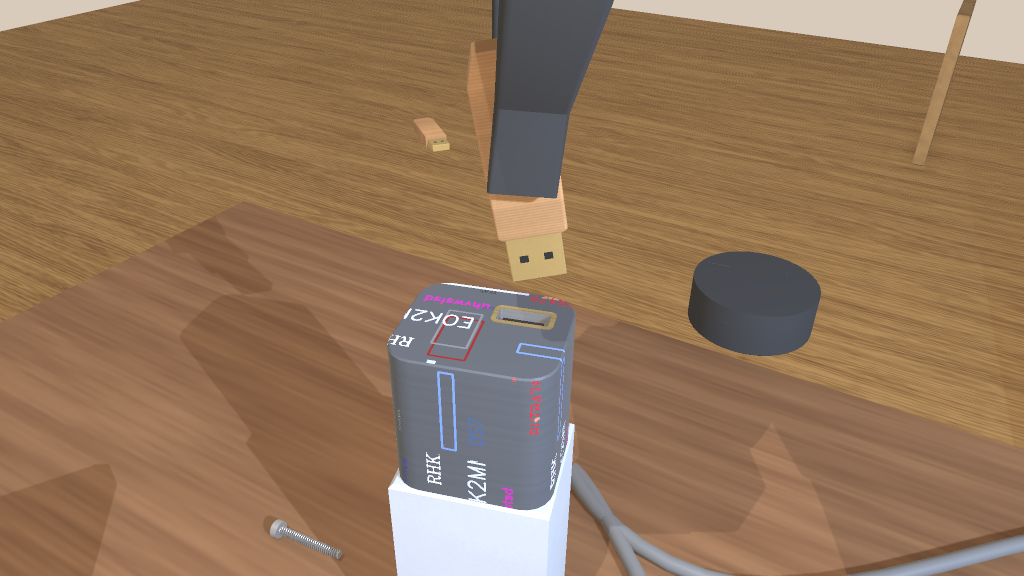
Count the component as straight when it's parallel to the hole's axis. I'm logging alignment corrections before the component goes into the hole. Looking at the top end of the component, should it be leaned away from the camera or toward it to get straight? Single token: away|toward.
away

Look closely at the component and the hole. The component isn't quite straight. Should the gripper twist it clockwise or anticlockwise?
clockwise

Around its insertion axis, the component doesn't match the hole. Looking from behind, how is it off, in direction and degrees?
Counter-clockwise by 16.5°

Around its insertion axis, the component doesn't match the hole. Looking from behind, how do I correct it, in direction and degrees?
Clockwise by 16.5°

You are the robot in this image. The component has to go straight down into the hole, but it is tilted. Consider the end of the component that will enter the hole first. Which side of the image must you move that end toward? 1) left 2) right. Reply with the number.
1

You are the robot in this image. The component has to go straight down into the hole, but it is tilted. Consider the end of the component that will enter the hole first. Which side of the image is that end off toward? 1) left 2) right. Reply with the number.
2

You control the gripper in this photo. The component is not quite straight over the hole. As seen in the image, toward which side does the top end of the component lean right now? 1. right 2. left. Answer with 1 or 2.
2

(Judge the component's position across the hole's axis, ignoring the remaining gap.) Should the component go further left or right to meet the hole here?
left

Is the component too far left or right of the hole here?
right
